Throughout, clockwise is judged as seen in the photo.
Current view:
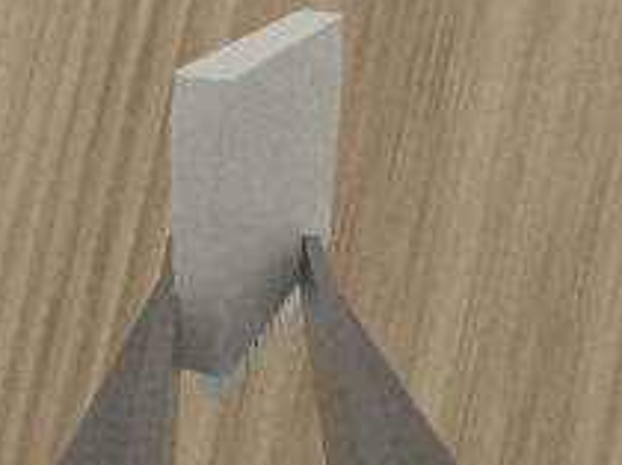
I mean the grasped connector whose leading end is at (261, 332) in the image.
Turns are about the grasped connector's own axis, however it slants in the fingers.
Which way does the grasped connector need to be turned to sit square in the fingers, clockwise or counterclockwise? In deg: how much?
26° counterclockwise
